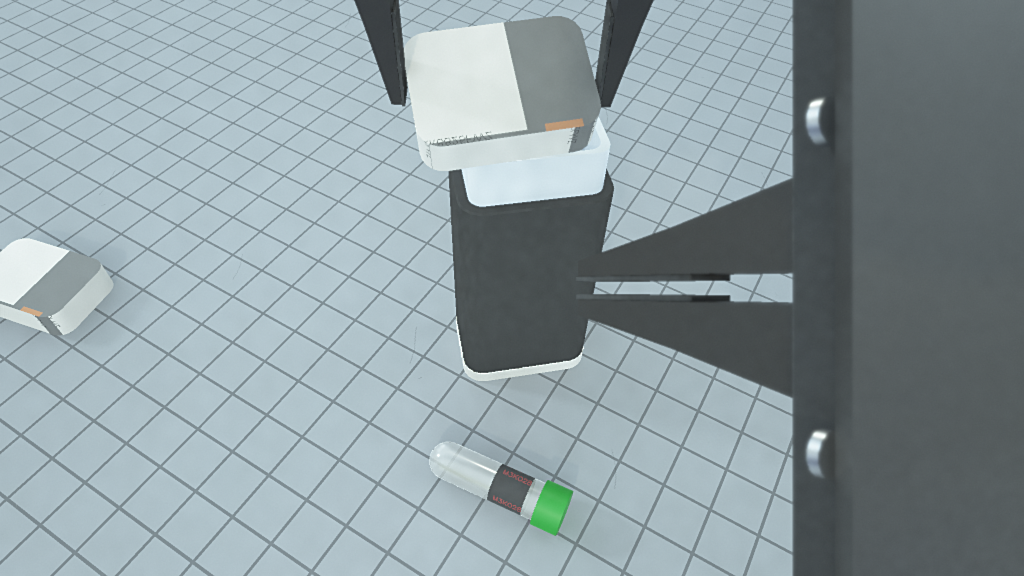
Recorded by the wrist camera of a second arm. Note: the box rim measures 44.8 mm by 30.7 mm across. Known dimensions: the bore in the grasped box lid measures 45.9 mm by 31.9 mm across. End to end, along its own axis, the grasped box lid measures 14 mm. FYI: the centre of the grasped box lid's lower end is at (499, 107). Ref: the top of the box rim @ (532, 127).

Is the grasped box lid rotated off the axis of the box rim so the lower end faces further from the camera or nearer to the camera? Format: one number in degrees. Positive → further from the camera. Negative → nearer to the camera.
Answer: 21.7
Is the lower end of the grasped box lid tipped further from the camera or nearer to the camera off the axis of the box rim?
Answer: Further
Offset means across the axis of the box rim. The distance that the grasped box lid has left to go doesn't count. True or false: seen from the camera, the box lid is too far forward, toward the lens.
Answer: True
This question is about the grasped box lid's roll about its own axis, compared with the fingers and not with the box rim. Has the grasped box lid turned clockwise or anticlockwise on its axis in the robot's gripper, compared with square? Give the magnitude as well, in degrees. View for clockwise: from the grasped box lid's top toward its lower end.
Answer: 10.4 deg anticlockwise
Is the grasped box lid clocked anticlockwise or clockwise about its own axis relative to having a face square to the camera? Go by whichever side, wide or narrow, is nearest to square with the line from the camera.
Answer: Anticlockwise
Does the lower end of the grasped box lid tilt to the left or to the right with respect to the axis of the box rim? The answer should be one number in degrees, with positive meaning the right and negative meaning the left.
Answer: -1.8
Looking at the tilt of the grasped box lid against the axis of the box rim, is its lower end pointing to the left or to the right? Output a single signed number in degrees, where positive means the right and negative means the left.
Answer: -1.8
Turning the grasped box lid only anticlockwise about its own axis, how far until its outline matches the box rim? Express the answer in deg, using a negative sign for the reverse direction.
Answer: -0.8
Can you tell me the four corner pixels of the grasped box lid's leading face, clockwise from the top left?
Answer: (405, 67), (570, 45), (597, 149), (423, 175)
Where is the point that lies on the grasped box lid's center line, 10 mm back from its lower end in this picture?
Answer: (501, 86)
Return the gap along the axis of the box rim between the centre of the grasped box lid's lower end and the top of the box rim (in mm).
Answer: 16.5
